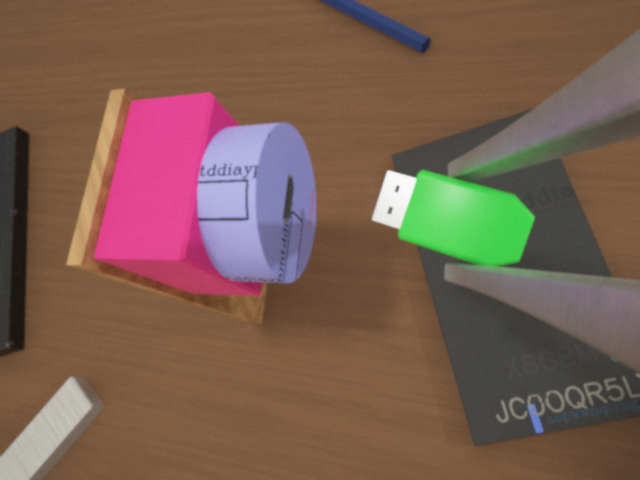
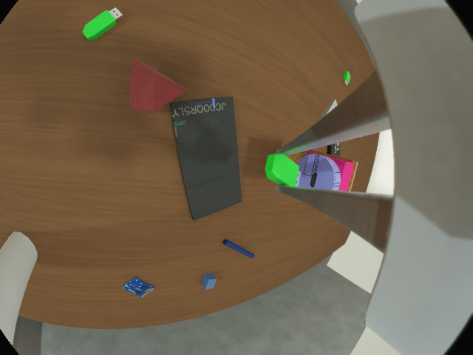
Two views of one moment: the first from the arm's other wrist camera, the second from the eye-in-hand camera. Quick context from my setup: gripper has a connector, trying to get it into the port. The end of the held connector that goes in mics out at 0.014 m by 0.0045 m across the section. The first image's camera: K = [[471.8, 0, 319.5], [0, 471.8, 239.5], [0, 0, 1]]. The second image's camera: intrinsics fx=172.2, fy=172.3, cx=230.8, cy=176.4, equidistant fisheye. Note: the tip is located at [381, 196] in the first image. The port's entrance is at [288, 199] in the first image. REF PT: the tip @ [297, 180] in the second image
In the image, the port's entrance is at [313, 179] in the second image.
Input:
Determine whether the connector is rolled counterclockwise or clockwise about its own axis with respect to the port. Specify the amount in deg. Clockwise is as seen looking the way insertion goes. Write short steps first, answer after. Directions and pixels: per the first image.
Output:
Across its tip, its midline runs from [373, 220] to [389, 172]
Matched to the port, that would run from [372, 218] to [390, 174]
So it's rolled about 16° counterclockwise
Answer: 16 degrees counterclockwise
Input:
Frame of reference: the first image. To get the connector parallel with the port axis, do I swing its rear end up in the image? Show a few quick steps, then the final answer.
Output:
Tip at [381, 196]
30 mm back along its center line: [489, 228]
If it were straight, that would be at [495, 193]
The difference has a component of 34.6 px down in the image
At about 3.88 px/mm, that's 34.6 / 3.88 = 8.9 mm
Its rear end leans asin(8.9 / 30) = 17° that way, so its tip points up in the image
Answer: yes
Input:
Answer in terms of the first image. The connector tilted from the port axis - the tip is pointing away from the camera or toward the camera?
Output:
away
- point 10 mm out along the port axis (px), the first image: [320, 198]
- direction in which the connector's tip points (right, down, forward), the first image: [-0.87, -0.31, 0.39]
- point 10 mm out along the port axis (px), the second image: [308, 179]
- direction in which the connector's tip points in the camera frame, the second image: [0.74, 0.32, 0.59]
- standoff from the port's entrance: 28.0 mm
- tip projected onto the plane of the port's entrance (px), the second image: [313, 180]
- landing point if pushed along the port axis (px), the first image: [288, 198]
